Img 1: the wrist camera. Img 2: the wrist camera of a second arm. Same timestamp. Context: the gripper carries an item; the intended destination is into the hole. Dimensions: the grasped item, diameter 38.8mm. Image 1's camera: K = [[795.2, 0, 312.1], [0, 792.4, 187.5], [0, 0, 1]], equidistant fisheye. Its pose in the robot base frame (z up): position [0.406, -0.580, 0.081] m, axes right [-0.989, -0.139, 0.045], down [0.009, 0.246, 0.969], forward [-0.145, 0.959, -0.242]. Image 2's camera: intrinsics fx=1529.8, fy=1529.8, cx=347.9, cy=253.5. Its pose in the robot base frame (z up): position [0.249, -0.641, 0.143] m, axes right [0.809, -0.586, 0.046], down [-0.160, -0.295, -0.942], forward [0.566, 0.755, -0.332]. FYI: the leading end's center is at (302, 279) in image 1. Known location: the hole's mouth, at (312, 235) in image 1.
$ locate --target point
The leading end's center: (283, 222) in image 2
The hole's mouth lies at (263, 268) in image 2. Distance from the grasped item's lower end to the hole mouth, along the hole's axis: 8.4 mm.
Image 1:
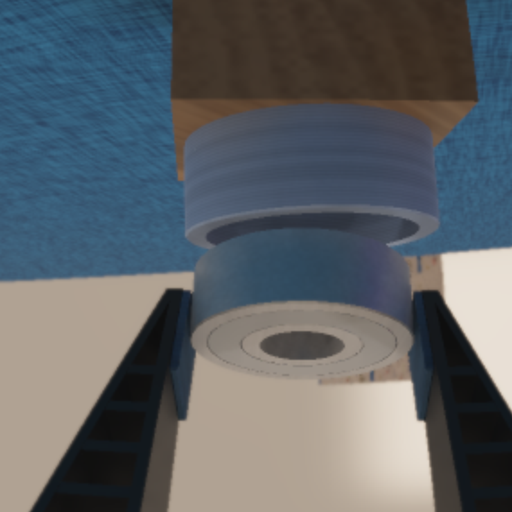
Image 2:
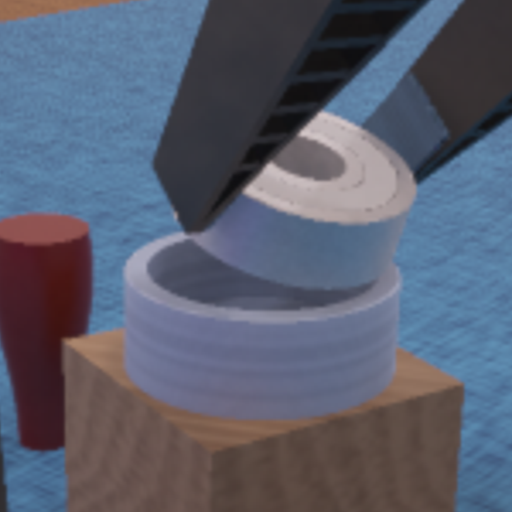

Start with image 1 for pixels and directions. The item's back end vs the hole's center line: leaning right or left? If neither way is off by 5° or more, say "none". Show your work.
Leading end at (302, 279)
10 mm back along its center line: (302, 331)
If it were straight, that would be at (304, 334)
The difference has a component of 2.3 px left
At about 5.69 px/mm, that's 2.3 / 5.69 = 0.4 mm
Its back end leans asin(0.4 / 10) = 2° that way, so its leading end points right
=> none
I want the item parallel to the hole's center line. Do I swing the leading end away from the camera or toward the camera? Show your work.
If it were straight, the item would be seen about 83° from end-on
It's seen about 65° from end-on
Its back end leans 83 - 65 = 18° toward the camera, so its leading end points away from the camera
=> toward
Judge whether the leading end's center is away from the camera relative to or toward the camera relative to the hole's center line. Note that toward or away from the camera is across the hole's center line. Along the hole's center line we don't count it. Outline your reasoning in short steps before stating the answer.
Image 1: leading end at (302, 279), hole at (312, 235)
Image 2: leading end at (283, 222), hole at (263, 268)
Let g be the gap along the axis, d the offset away from image 1's camera, and s the offset to the right in image 1
s ≈ -2.2 mm
In image 1 it looks 7.8 mm out along the axis: 0.98 g + 0.18 d = 7.8
In image 2 it looks 3.1 mm across the axis (right is positive): -0.66 d - 0.75 s = 3.1
Solving: g = 8.4 mm, d = -2.2 mm
=> toward
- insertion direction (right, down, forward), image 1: [-0.04, -0.97, 0.24]
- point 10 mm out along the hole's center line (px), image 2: (265, 212)
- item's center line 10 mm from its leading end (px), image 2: (299, 171)
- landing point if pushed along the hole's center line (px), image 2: (281, 269)
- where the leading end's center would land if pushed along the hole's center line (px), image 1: (300, 233)
